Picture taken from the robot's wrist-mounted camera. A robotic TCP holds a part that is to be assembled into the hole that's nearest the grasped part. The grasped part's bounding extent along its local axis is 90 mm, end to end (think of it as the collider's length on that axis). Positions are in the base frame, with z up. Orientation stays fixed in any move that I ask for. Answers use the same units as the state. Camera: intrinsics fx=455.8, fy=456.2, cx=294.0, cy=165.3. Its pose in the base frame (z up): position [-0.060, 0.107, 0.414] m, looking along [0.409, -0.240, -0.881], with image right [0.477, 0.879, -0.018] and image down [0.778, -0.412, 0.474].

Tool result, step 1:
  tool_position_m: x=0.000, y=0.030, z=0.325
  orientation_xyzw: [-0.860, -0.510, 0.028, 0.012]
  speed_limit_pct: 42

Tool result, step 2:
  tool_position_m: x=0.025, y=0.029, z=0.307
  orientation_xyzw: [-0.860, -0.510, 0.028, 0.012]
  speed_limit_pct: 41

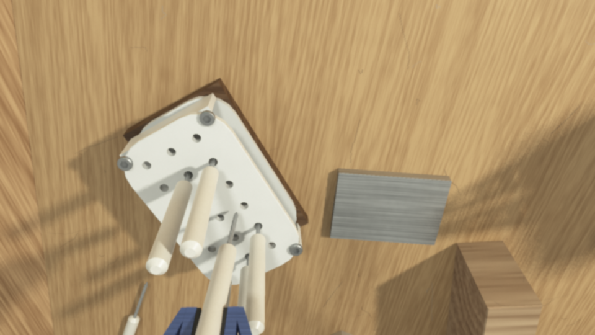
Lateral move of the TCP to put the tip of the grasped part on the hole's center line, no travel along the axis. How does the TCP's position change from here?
x=0.001, y=0.003, z=0.000

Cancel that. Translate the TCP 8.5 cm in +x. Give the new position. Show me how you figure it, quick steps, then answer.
Now at x=0.025, y=0.029, z=0.307
Move by x=0.085, y=0.000, z=0.000
x: 0.025 + 0.085 = 0.110
y: 0.029 + 0.000 = 0.029
z: 0.307 + 0.000 = 0.307
So: x=0.110, y=0.029, z=0.307
